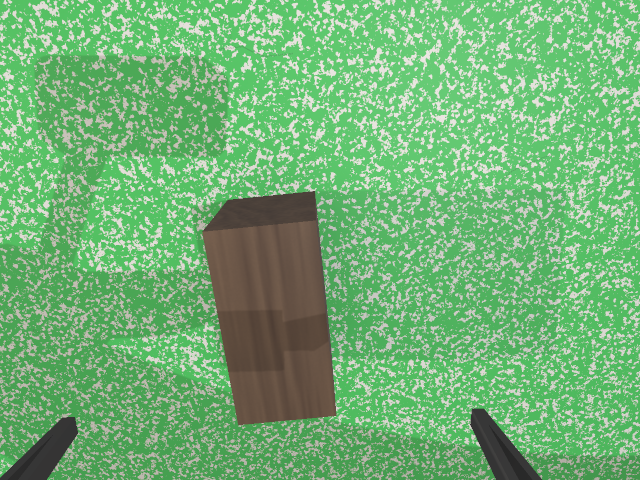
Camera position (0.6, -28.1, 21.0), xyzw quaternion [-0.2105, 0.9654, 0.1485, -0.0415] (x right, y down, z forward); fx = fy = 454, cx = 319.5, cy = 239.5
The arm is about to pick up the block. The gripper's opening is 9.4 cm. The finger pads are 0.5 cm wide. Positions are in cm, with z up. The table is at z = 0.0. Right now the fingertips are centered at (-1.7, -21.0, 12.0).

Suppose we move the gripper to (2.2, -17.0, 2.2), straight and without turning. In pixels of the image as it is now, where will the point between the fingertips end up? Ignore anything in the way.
(178, 311)

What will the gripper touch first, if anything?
The block
